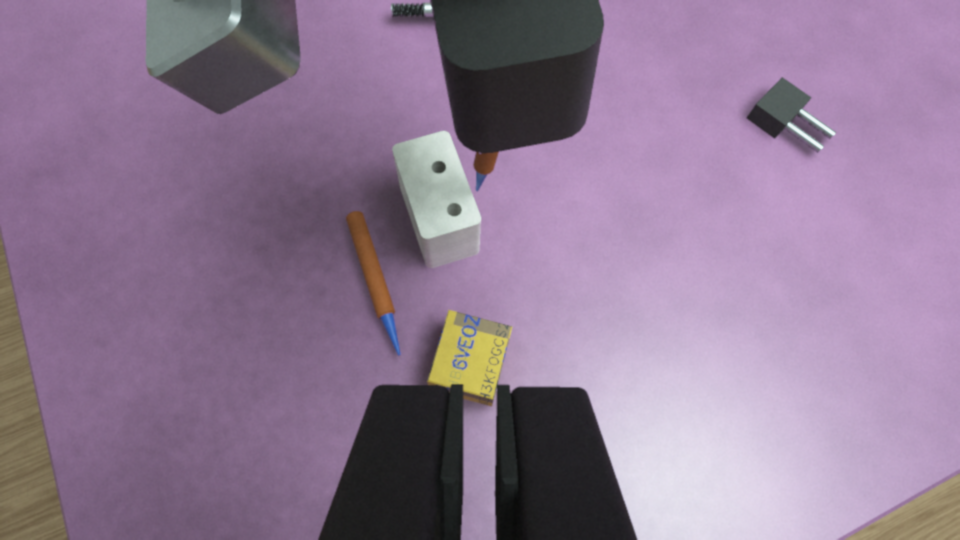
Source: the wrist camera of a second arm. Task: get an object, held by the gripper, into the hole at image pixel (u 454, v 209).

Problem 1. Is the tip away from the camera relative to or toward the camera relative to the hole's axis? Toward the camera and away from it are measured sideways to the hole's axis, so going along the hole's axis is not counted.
away
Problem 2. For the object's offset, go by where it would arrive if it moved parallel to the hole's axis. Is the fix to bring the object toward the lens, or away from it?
Toward the lens, 8.4 mm.
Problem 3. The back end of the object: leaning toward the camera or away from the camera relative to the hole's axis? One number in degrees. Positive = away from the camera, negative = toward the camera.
1.4
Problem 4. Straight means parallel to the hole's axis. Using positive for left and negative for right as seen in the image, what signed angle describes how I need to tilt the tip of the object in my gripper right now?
-6.8°
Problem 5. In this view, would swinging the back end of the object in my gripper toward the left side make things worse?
No
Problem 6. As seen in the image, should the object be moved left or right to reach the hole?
Left
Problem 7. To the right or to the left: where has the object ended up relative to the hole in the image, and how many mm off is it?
To the right, 10.4 mm
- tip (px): [477, 190]
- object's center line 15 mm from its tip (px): [481, 173]
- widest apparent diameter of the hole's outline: 15 px
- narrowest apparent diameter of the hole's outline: 14 px
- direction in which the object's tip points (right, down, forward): [-0.14, 0.38, 0.92]
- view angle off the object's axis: 30.6°
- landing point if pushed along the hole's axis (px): [476, 193]
